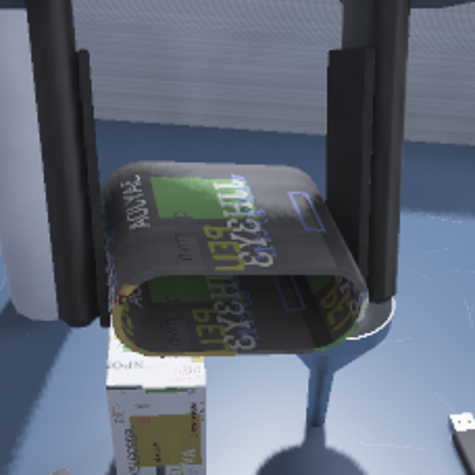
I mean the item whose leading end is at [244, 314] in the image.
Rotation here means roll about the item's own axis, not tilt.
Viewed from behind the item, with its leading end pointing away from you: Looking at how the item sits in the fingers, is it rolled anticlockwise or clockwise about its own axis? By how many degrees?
5 deg anticlockwise
